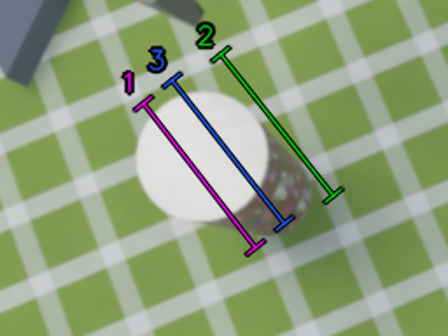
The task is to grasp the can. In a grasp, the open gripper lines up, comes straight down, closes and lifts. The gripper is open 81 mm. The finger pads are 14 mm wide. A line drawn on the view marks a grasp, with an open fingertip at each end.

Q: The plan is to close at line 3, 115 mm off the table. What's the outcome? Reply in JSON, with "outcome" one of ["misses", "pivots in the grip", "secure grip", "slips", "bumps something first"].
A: {"outcome": "secure grip"}
